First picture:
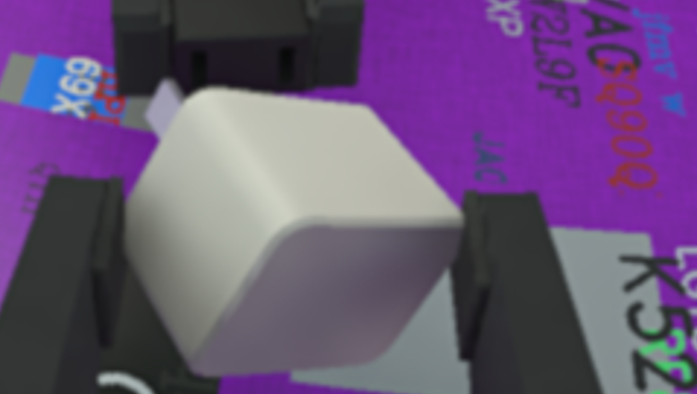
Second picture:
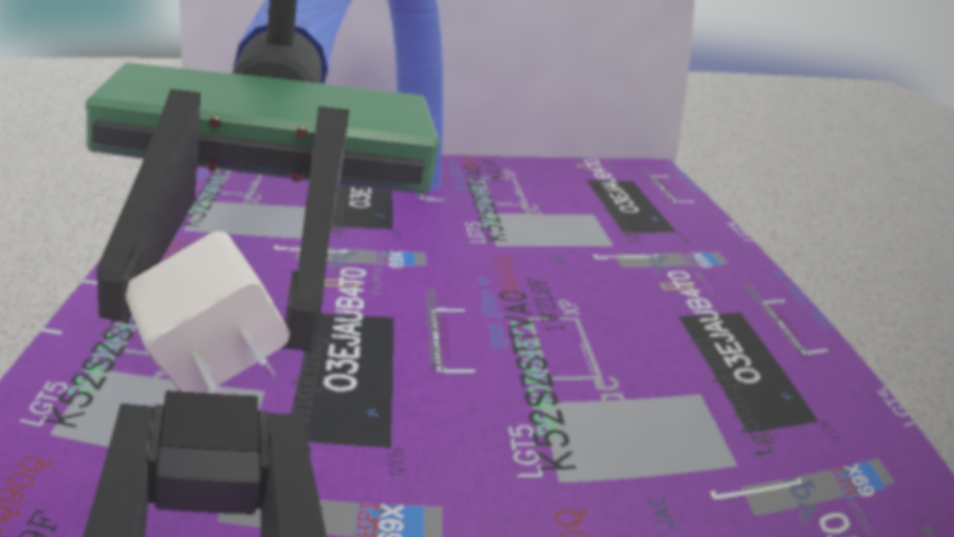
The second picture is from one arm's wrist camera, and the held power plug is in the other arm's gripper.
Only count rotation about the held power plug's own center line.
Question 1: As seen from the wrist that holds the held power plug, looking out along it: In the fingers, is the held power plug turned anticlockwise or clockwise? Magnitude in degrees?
clockwise, 29°

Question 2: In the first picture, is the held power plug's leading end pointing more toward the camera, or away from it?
away

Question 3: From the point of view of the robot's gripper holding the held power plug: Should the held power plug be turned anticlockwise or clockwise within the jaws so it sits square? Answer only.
anticlockwise

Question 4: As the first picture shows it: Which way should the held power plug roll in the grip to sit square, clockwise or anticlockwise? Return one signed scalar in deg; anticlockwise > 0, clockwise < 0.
+29

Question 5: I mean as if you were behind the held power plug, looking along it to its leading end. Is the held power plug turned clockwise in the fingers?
yes
